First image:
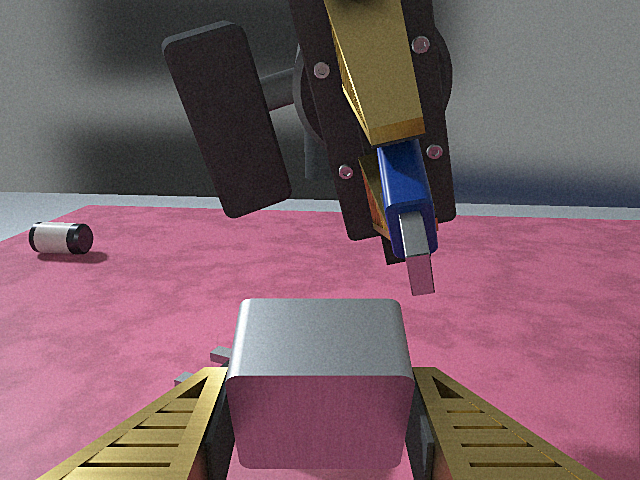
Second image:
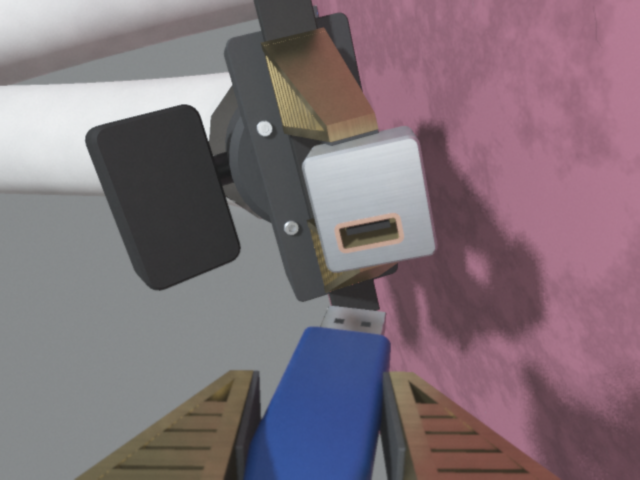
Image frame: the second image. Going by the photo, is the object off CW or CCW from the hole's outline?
It's off 14° CW.
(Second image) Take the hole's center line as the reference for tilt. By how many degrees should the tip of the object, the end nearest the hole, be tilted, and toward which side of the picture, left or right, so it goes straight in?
8° to the left
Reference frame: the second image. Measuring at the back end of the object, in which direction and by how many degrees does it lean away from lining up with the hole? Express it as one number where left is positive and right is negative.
+8°
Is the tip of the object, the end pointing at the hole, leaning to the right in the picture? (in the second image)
Yes
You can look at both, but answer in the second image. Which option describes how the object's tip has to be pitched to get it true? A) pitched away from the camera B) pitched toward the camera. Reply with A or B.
A
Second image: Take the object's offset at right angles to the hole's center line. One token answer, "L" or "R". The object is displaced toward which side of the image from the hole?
L
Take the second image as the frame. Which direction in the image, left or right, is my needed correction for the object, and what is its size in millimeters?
Right, 2.1 mm
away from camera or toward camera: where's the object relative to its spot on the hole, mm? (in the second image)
away from camera, 14.6 mm
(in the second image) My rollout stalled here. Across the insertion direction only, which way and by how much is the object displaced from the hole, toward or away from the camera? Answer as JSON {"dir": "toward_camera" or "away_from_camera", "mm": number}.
{"dir": "away_from_camera", "mm": 14.6}
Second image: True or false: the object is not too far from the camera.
False
